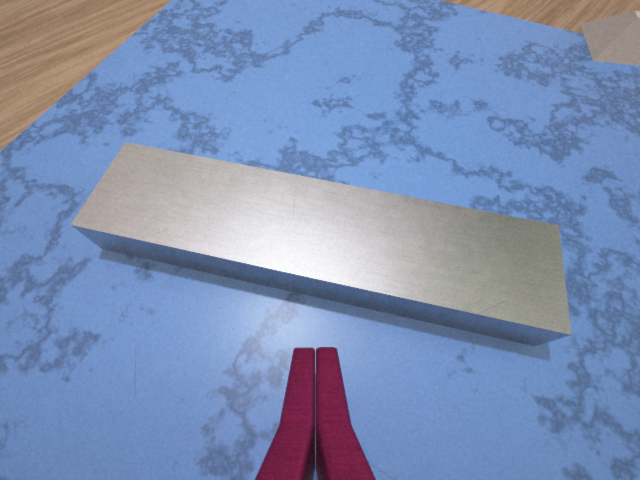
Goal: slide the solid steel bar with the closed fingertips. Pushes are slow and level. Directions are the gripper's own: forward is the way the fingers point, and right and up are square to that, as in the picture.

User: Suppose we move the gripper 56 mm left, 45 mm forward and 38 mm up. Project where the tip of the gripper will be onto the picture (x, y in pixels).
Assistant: [181, 219]

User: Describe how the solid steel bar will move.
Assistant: It slides, and turns clockwise by about 10° (seen from above).

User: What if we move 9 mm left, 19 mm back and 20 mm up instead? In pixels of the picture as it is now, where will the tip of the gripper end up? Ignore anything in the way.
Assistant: [282, 365]

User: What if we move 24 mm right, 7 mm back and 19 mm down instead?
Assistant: [384, 428]
